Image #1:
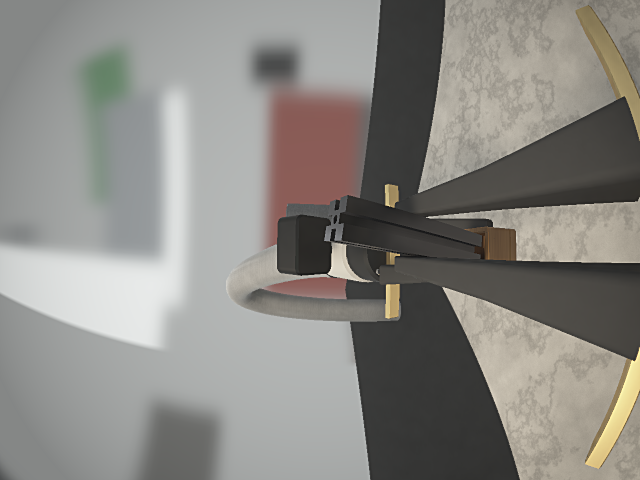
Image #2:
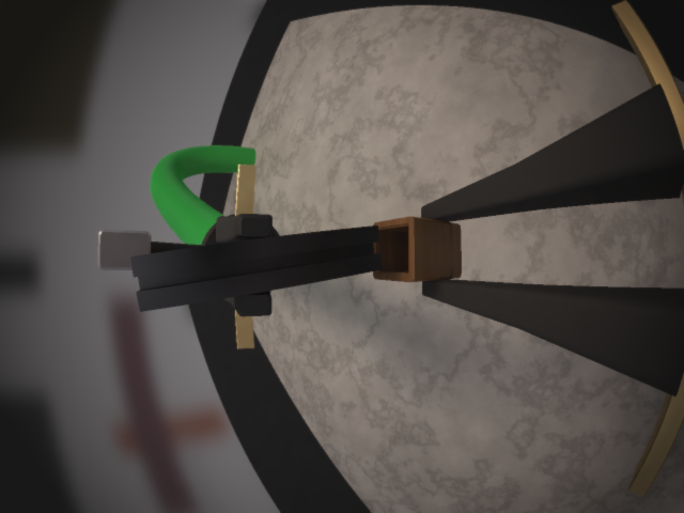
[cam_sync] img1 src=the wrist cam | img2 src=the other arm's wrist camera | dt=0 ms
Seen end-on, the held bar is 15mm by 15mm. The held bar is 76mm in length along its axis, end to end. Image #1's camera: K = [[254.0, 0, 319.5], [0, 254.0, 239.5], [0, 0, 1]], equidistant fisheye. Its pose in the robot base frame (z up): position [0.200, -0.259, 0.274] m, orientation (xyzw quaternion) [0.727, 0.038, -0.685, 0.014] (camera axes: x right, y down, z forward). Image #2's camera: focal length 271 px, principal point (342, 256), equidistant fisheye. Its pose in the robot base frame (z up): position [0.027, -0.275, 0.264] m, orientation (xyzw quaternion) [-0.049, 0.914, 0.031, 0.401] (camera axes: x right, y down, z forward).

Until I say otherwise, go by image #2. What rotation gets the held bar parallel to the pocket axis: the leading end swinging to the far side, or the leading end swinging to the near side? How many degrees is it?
5.6° to the far side

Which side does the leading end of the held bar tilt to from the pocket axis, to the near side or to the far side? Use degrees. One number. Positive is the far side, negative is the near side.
-5.6

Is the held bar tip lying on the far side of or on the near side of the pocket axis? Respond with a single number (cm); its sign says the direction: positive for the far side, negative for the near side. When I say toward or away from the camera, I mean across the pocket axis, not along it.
0.38

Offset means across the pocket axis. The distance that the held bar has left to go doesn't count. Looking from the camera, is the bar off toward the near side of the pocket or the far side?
Far side

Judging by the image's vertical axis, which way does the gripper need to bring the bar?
Down

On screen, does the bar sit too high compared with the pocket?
Yes
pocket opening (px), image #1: (473, 248)
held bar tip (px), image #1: (469, 250)
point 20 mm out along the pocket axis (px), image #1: (447, 249)
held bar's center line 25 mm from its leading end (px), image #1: (438, 242)
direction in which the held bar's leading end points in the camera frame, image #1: [0.93, 0.16, 0.34]
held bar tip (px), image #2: (368, 247)
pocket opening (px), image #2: (391, 250)
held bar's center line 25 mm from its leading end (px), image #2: (302, 257)
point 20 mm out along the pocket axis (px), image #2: (344, 248)
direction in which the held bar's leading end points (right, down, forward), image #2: [0.89, -0.14, 0.43]
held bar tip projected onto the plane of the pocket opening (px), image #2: (384, 248)
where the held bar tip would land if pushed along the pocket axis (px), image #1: (478, 250)

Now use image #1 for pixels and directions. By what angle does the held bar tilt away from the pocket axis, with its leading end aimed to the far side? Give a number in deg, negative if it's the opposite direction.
5.9

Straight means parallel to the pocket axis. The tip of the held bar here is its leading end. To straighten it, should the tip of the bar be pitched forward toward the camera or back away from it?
The tip should be pitched forward toward the camera.
